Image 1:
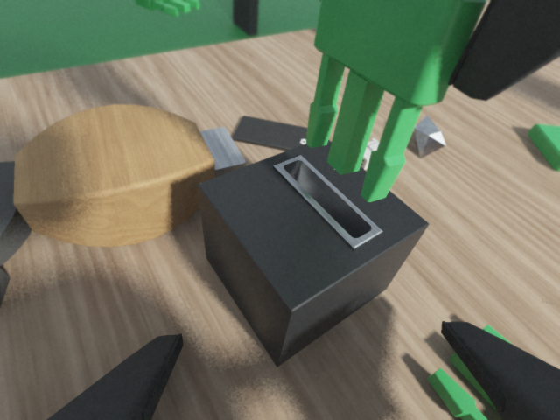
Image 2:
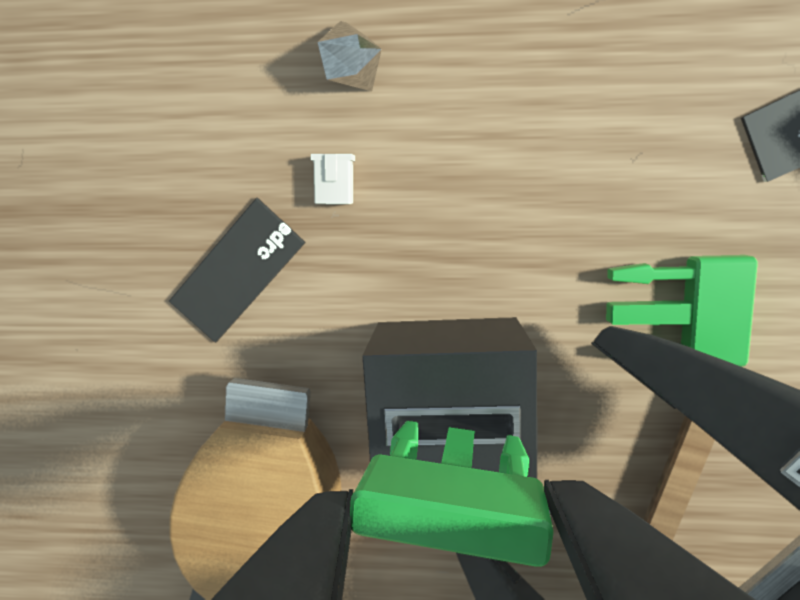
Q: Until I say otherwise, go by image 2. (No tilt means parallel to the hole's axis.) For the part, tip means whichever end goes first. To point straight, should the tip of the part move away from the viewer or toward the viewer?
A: toward
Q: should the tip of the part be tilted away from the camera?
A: no
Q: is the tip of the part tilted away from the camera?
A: yes
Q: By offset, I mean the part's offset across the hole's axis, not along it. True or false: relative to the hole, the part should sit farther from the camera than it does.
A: True
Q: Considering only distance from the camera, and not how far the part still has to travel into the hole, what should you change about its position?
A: Move it farther from the camera
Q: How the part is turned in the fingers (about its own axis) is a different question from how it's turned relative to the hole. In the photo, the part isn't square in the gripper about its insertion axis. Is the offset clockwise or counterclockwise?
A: Clockwise
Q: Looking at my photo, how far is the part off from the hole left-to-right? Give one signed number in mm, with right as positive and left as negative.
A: +2.2 mm
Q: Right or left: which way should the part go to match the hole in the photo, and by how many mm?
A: Left, 2.2 mm
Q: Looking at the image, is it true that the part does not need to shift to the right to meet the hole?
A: Yes
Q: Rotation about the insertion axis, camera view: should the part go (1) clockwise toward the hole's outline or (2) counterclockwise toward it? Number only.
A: 2
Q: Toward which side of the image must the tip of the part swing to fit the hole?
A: Left
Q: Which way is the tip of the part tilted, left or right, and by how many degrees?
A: Right, 5 degrees
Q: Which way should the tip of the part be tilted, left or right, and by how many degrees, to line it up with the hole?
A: Left, 5 degrees
